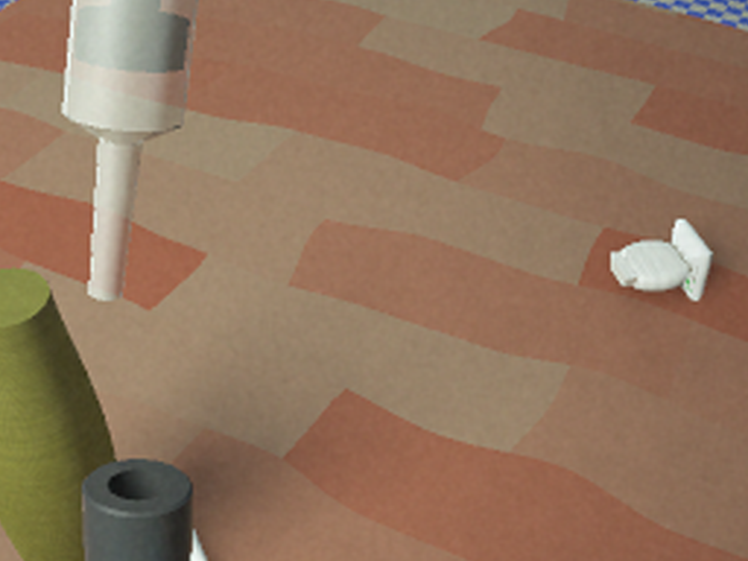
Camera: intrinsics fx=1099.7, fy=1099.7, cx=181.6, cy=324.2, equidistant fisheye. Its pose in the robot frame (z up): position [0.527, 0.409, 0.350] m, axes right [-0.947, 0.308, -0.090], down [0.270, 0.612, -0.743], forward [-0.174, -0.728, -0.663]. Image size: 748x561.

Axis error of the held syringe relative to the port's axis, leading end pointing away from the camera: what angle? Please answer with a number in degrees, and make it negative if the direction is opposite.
1

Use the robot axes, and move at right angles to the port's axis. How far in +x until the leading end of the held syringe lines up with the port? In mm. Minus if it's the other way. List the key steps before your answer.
Move right ≈ 3.5 mm, along [-0.96, 0.26, -0.12]
Move away from the camera ≈ -33.0 mm, along [-0.21, -0.92, -0.32]
x: 3.5 × -0.96 + -33.0 × -0.21 = 3.6 mm
So: 3.6

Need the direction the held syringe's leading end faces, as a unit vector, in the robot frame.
[0.29, 0.24, -0.93]

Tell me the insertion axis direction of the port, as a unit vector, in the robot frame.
[0.19, 0.28, -0.94]

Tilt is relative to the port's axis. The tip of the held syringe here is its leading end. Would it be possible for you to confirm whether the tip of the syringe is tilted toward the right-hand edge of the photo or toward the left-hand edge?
It is tilted toward the left-hand edge.

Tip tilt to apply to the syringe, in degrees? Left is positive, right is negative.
-6°

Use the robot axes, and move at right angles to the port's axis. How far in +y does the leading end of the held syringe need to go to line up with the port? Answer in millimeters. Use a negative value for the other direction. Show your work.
Move right ≈ 3.5 mm, along [-0.96, 0.26, -0.12]
Move away from the camera ≈ -33.0 mm, along [-0.21, -0.92, -0.32]
y: 3.5 × 0.26 + -33.0 × -0.92 = 31.3 mm
So: 31.3

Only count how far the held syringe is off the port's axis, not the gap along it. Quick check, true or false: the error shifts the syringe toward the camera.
False

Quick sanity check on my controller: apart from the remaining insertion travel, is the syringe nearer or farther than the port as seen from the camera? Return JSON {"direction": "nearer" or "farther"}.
{"direction": "farther"}
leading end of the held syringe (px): (105, 294)
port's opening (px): (137, 484)
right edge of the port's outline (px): (167, 484)
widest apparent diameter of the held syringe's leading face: 33 px
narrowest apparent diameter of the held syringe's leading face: 12 px
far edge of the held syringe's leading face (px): (105, 288)
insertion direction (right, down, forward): [-0.01, 0.92, 0.38]
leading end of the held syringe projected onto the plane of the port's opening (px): (106, 361)
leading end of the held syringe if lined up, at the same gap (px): (136, 404)
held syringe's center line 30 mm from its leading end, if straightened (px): (103, 71)
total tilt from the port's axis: 6°
